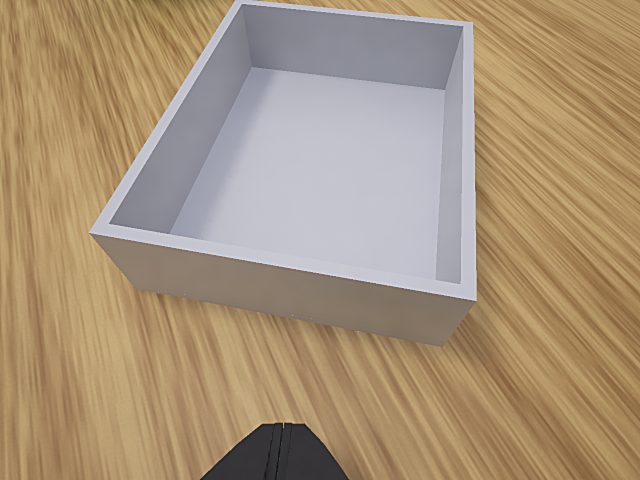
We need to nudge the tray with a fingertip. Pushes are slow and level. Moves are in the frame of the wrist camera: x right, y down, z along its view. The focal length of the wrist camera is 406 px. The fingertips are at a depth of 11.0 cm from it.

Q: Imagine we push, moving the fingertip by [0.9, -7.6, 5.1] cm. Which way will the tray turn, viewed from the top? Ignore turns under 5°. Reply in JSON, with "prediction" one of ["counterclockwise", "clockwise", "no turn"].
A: {"prediction": "no turn"}
